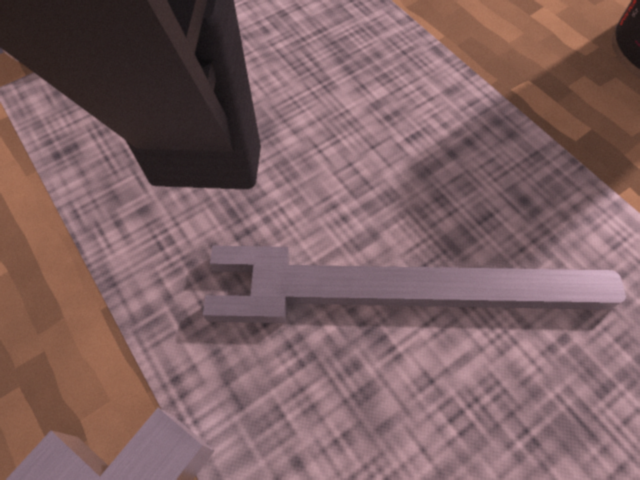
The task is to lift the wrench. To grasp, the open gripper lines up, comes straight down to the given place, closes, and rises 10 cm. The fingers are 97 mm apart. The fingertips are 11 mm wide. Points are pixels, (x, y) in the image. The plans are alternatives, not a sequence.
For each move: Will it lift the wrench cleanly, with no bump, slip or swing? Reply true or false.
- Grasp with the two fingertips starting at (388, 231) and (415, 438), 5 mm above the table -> true
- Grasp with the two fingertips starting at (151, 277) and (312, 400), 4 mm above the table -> false
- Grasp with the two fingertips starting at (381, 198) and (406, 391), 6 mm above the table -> true
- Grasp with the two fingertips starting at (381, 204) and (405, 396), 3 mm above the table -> true
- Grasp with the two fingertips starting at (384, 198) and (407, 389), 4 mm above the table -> true
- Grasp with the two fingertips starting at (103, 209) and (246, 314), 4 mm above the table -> false
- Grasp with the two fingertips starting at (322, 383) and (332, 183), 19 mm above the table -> false
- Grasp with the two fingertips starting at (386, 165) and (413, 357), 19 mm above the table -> false
